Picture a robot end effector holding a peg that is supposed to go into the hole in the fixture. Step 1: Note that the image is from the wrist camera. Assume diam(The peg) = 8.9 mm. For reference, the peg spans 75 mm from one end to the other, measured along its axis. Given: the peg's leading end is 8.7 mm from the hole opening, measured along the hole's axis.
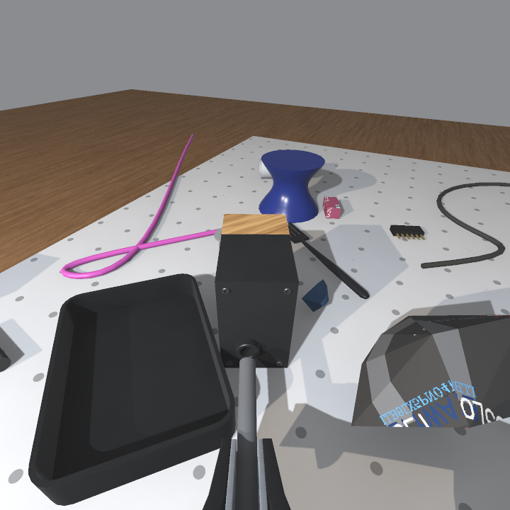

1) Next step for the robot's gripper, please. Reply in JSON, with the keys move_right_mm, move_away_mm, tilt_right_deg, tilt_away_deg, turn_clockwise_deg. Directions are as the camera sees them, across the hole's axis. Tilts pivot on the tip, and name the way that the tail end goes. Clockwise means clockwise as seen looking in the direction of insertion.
{"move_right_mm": 0.0, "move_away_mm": 4.9, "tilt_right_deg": 0, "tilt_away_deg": 0, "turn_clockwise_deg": 0}

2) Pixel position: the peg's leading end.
(247, 359)

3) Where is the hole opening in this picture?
(247, 352)

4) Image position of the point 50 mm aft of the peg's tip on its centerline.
(246, 460)

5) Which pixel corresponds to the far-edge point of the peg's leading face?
(247, 363)

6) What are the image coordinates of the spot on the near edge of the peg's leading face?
(247, 356)

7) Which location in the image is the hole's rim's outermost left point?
(239, 352)

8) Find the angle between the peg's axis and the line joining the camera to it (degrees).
54.4°

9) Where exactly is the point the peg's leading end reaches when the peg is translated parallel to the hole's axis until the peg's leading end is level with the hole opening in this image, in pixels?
(247, 347)

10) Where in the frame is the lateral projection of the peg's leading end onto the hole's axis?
(247, 365)

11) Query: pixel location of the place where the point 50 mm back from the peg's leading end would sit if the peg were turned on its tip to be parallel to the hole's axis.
(246, 460)

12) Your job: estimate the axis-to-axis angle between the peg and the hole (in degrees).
0.0°
